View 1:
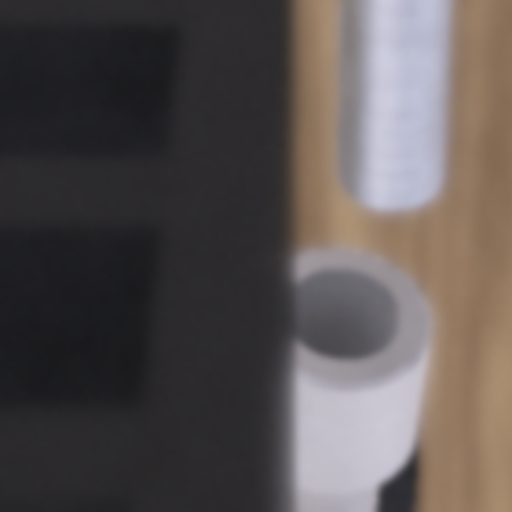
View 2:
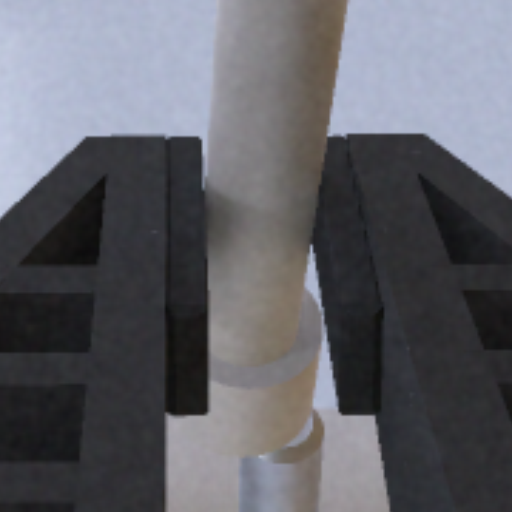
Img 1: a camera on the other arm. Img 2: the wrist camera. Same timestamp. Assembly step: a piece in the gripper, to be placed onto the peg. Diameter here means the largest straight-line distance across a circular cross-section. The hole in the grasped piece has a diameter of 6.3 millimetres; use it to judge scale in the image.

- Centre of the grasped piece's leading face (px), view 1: (342, 313)
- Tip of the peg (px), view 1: (390, 182)
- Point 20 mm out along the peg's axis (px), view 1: (383, 443)
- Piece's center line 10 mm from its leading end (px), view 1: (325, 437)
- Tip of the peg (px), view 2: (282, 422)
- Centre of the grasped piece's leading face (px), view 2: (239, 396)
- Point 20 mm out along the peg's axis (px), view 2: (291, 233)
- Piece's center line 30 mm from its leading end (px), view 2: (269, 112)
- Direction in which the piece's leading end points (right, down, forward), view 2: [-0.04, 0.64, 0.76]
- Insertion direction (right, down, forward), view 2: [0.00, 0.70, 0.71]
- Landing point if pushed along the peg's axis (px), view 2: (237, 452)
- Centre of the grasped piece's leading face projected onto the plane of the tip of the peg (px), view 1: (344, 226)
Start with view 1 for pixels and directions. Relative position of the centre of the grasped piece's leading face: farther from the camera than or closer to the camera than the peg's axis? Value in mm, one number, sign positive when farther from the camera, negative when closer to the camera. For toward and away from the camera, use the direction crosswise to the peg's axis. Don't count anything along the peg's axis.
-3.3
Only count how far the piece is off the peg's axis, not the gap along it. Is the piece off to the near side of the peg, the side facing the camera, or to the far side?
near
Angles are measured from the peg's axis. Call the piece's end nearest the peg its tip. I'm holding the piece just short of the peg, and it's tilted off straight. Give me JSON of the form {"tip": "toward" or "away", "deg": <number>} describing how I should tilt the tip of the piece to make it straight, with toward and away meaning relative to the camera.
{"tip": "away", "deg": 2}
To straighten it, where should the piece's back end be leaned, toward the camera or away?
It should be leaned toward the camera.
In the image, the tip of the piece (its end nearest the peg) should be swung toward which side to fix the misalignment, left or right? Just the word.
left
